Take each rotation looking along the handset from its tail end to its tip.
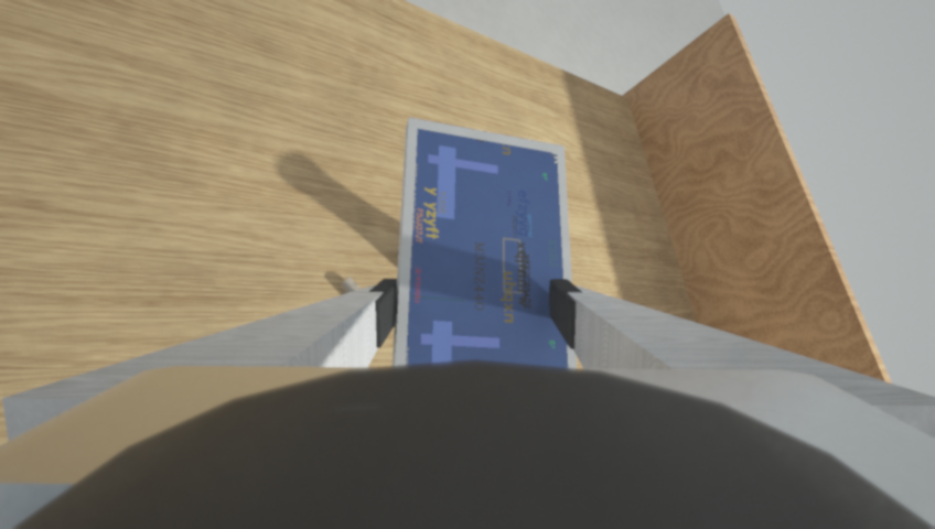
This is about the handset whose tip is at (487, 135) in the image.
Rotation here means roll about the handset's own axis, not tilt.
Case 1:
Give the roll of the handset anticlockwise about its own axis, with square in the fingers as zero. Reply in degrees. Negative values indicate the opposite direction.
-18
